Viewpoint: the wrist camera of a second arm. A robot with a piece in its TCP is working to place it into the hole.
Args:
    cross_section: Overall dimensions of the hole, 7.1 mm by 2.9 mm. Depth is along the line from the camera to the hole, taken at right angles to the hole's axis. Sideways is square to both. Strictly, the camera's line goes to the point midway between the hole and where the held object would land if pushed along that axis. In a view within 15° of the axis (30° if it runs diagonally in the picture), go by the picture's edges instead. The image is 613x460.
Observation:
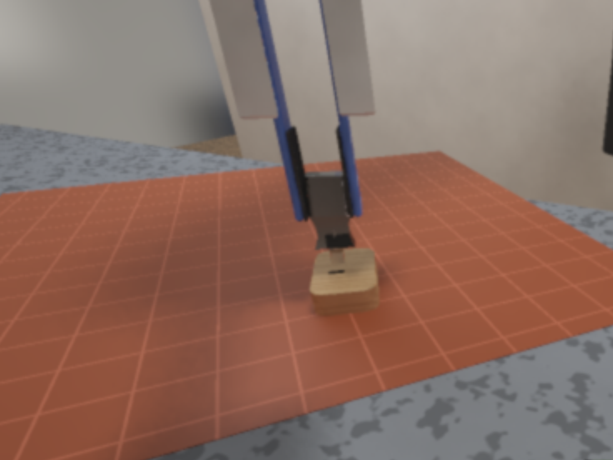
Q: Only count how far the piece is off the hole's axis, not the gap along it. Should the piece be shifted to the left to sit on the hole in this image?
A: Yes

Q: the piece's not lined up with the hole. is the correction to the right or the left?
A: to the left

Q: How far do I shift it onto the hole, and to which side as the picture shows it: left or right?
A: 1.6 mm to the left

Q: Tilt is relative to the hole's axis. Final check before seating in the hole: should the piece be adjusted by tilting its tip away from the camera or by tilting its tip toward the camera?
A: It should be adjusted by tilting its tip 4° away from the camera.

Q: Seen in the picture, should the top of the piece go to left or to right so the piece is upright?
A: left

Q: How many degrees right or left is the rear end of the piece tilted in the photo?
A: 2° right.
